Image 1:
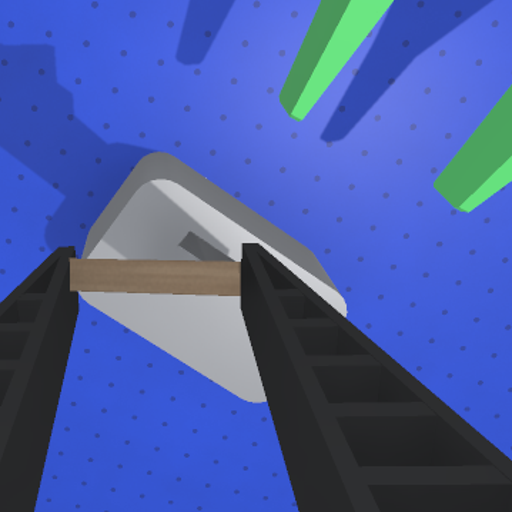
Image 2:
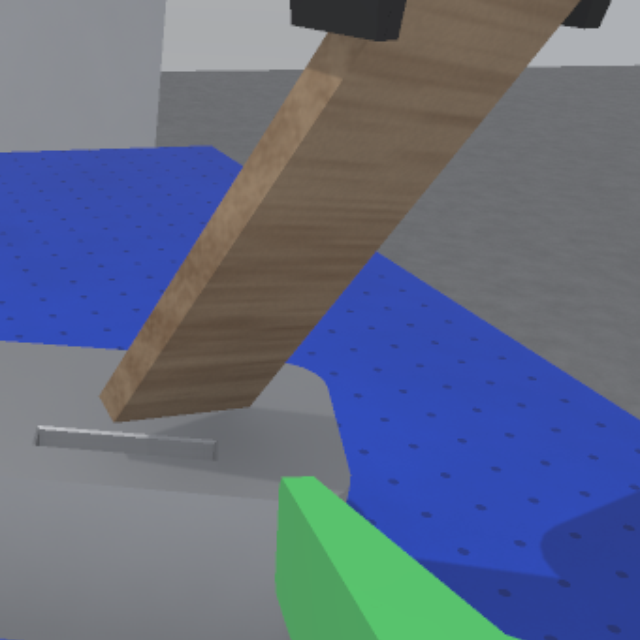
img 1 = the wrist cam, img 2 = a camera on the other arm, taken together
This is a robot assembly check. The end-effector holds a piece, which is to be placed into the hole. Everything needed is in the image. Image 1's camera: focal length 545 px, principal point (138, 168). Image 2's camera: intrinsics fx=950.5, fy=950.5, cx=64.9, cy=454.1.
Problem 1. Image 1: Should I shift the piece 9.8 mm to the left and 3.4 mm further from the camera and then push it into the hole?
No. That move goes the wrong way. Tilt the piece's tail end 4° to the right and 27° further from the camera, pivoting on its tip. Twist it 36° clockwise, as seen from its tail end. Shift the piece 9.8 mm to the right and 3.4 mm further from the camera. Then push it straight in.
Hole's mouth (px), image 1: (221, 263)
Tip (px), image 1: (194, 269)
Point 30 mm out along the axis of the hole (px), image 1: (233, 306)
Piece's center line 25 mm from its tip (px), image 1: (187, 270)
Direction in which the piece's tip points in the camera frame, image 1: [0.19, 0.16, 0.97]
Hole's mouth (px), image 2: (125, 442)
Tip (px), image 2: (176, 402)
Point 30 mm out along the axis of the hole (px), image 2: (135, 293)
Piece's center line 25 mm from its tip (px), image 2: (244, 309)
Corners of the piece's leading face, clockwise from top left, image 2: (98, 396), (233, 383), (248, 407), (113, 423)
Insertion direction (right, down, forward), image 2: [-0.03, 0.86, 0.52]
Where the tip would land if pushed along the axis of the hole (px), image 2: (173, 433)
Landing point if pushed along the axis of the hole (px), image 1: (193, 261)
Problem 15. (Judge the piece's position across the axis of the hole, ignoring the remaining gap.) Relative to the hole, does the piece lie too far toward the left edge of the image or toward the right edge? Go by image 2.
It lies too far toward the right edge.
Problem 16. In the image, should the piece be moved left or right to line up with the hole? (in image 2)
Left
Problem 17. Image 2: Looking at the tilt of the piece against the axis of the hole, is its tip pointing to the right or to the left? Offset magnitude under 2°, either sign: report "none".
Left
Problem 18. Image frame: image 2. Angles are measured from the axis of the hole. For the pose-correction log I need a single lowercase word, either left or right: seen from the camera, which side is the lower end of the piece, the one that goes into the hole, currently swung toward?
left
